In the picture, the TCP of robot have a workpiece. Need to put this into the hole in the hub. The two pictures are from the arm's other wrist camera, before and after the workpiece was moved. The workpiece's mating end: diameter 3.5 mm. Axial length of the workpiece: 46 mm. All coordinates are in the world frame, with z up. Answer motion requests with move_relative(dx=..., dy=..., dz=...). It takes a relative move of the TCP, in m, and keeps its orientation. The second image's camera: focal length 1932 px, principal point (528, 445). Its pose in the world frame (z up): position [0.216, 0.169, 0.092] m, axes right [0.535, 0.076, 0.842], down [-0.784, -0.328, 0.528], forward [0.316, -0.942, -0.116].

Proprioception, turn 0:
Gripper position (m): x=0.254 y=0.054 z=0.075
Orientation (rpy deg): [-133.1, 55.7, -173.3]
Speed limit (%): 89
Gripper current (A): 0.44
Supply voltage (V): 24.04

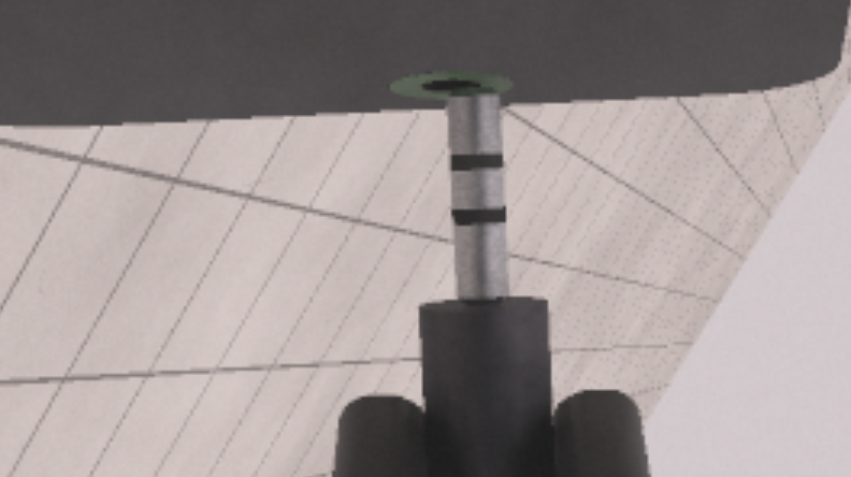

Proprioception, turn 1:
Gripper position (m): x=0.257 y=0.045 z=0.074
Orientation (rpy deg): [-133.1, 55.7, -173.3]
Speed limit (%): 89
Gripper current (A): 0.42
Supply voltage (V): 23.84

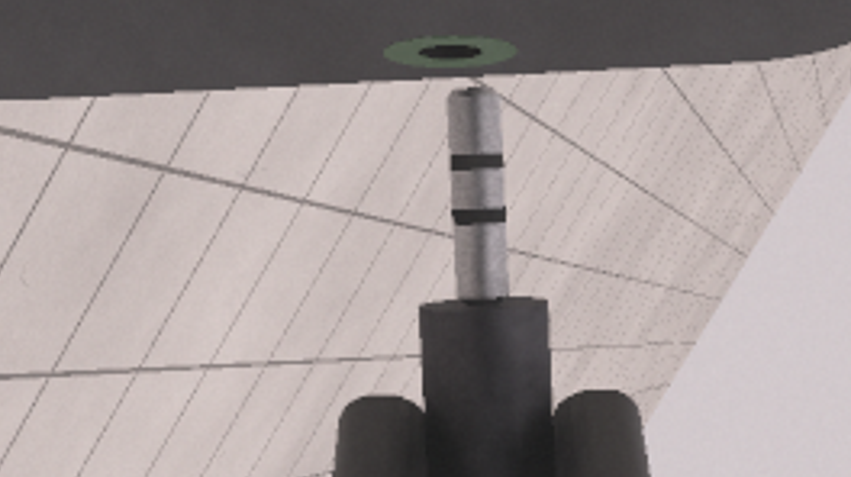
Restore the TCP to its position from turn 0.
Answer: move_relative(dx=-0.003, dy=0.009, dz=0.001)
